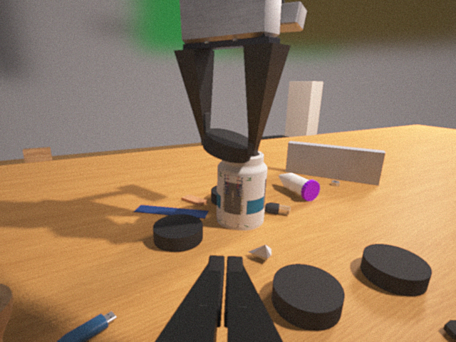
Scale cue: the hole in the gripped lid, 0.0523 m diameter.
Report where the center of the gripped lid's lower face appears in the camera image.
(226, 151)
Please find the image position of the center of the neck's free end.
(242, 153)
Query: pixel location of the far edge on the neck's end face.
(242, 148)
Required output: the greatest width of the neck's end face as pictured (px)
40 px
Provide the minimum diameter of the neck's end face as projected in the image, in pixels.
10 px
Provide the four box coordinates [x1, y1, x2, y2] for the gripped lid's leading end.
[202, 141, 250, 163]
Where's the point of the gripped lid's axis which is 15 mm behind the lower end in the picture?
(230, 139)
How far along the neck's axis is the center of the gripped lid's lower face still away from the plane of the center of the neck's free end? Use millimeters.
7.8 mm
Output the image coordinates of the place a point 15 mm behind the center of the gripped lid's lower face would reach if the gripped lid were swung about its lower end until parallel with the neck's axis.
(226, 138)
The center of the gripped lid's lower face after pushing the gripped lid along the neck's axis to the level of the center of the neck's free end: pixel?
(226, 158)
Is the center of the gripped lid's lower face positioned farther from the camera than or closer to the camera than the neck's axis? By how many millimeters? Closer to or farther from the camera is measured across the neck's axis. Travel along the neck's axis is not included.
Unclear from this view: probably between 45.0 mm closer and 24.0 mm closer. A closer look or another angle would help.
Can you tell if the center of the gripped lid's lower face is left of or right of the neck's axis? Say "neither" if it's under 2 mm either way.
Left
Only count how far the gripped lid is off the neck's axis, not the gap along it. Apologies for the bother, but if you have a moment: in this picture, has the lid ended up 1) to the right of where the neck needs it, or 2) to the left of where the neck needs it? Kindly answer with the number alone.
2
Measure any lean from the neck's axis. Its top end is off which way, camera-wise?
Toward the camera.
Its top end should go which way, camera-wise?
Away from the camera.
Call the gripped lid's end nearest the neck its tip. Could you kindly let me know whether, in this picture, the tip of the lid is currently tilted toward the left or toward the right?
The tip is tilted toward the left.
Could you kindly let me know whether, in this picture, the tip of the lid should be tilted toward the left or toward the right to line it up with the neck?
The tip should be tilted toward the right.
